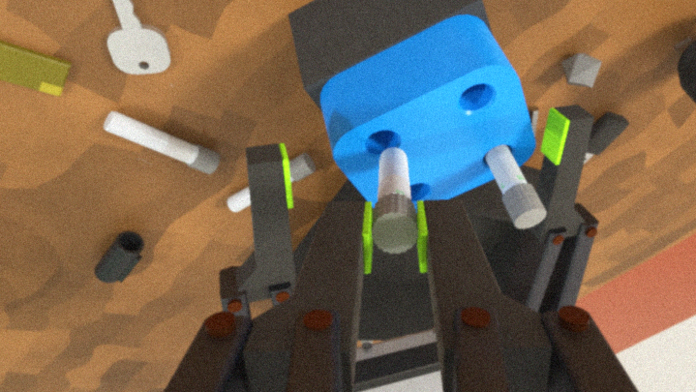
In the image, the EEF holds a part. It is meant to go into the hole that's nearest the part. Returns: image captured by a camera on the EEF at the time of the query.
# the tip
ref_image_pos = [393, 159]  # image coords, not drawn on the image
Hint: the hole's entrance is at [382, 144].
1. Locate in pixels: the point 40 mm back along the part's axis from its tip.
[394, 214]
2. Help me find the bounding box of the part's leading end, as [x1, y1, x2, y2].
[381, 147, 405, 170]
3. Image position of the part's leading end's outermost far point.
[396, 170]
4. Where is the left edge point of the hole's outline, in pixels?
[365, 149]
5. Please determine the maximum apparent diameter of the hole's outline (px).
34 px
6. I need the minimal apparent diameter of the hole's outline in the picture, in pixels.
23 px
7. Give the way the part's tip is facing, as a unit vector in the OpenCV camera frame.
[0.00, -0.37, 0.93]
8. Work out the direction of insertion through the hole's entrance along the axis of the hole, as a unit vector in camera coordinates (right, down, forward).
[-0.24, -0.74, 0.63]
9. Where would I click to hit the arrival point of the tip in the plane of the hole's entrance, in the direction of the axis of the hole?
[390, 152]
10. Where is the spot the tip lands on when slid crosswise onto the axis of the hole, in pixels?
[384, 151]
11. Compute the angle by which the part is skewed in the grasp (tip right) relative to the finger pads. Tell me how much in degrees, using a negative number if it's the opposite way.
0
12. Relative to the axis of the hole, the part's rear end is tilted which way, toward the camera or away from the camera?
Toward
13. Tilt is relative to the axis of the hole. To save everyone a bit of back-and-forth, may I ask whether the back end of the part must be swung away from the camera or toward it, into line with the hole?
Away
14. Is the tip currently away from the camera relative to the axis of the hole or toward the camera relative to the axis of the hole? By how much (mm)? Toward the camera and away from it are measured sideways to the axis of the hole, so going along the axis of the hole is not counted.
Away, 5.1 mm
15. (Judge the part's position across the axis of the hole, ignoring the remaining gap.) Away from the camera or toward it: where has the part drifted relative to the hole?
Away from it
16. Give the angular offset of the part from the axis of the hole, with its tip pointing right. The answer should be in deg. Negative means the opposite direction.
+6
